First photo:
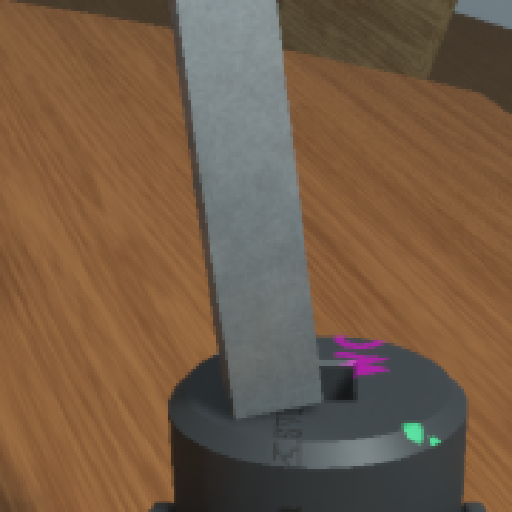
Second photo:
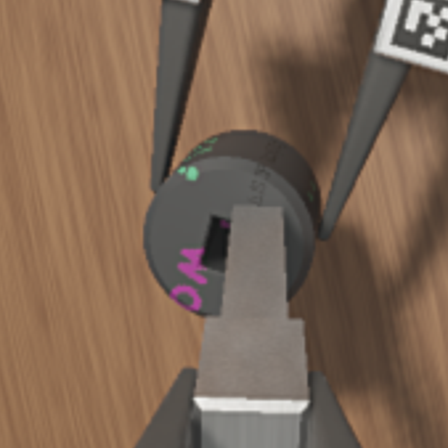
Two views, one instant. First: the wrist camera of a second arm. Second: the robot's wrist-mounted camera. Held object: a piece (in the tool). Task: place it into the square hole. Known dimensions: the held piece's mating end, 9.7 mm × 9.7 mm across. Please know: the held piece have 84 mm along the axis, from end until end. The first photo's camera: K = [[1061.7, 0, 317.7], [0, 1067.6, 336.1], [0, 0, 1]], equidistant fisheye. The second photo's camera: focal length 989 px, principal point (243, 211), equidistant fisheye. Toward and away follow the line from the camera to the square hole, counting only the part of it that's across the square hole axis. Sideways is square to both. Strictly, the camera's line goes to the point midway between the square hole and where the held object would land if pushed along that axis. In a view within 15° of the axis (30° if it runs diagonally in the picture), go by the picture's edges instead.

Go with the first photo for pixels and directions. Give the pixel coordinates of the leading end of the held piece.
(271, 394)

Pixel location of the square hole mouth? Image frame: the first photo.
(306, 380)

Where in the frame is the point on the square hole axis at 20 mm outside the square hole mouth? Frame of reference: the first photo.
(305, 213)

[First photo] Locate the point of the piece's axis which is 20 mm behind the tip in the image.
(248, 221)

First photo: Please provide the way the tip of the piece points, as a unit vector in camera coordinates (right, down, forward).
[0.11, 0.93, 0.35]

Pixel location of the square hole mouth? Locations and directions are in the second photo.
(232, 249)

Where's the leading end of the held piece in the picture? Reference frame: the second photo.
(257, 229)

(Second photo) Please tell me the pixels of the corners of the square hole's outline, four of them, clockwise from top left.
(212, 216), (265, 232), (251, 282), (199, 266)

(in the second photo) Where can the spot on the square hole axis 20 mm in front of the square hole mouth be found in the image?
(217, 283)

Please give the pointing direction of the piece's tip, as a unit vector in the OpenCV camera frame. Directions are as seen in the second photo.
[0.02, -0.30, 0.95]

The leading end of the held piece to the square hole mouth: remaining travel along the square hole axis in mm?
0.8 mm

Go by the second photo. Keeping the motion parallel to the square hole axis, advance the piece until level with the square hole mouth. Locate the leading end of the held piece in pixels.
(257, 228)

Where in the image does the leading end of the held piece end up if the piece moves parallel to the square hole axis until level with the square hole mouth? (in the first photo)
(271, 400)

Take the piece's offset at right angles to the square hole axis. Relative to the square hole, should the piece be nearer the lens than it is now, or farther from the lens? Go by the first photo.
Farther

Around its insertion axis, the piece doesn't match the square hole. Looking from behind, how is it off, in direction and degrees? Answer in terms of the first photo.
Counter-clockwise by 13°

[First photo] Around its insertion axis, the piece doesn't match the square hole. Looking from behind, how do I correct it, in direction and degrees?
Clockwise by 13°

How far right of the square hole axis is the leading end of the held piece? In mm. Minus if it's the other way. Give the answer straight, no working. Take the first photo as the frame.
-4.0

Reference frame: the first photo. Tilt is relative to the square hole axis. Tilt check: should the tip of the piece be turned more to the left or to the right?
left

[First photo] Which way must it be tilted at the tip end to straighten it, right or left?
left

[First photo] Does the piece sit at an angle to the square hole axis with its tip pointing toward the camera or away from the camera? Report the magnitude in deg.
0°
